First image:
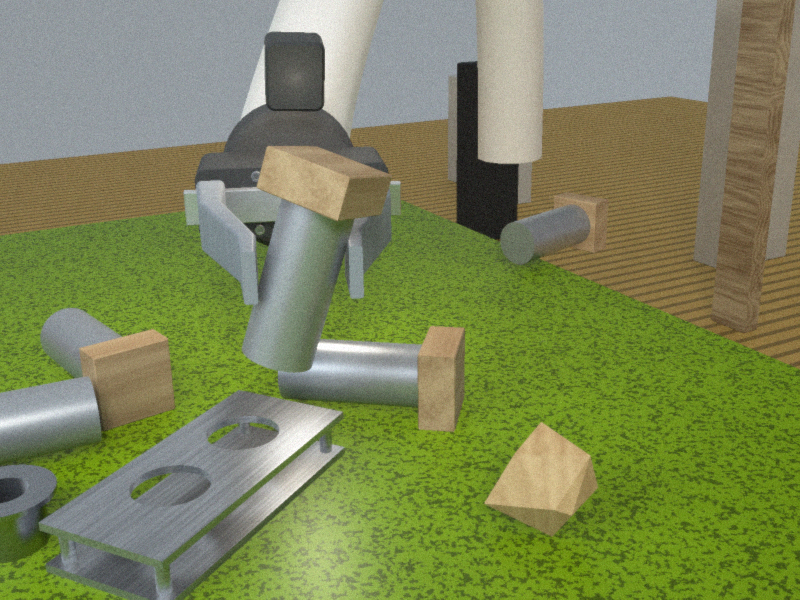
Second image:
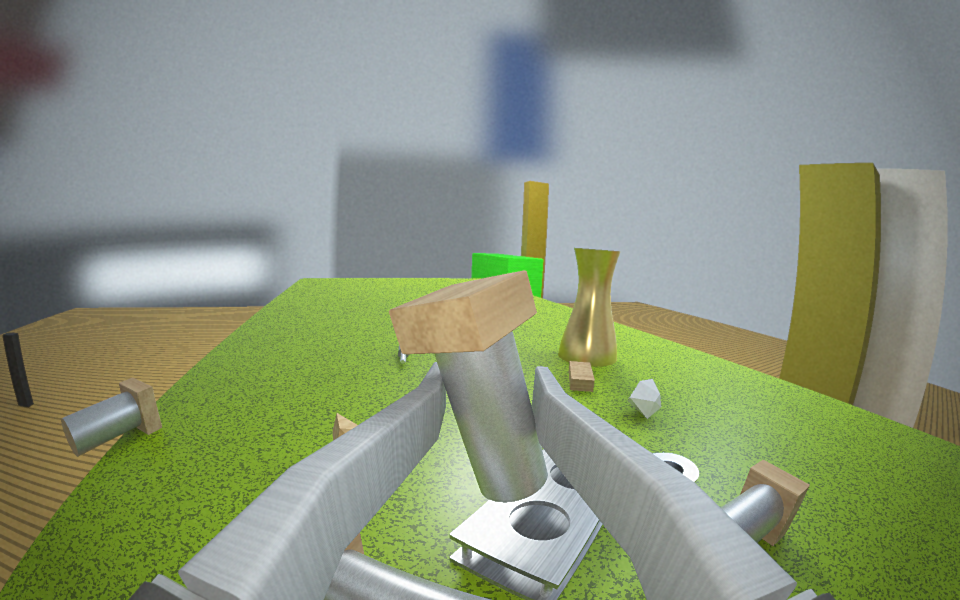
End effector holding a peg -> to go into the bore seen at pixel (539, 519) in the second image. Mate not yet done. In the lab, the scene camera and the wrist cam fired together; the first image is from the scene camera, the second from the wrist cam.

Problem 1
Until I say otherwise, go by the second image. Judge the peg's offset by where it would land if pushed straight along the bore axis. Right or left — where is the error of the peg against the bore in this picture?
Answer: Left
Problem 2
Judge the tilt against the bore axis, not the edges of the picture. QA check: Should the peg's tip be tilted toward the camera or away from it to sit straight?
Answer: The tip should be tilted 4° toward the camera.
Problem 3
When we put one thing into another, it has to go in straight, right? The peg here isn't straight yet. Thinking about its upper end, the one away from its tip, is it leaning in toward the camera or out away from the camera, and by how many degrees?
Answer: In toward the camera, 4 degrees.
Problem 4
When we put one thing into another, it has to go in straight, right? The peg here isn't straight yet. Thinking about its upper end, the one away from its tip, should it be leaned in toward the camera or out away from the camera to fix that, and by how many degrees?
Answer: Out away from the camera, 4 degrees.
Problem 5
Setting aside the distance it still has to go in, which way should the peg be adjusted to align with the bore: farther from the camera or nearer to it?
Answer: Farther
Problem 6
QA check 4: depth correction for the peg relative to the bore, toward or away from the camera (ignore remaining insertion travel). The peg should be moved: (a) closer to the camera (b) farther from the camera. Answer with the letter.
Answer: b
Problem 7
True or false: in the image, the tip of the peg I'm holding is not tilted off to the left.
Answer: True
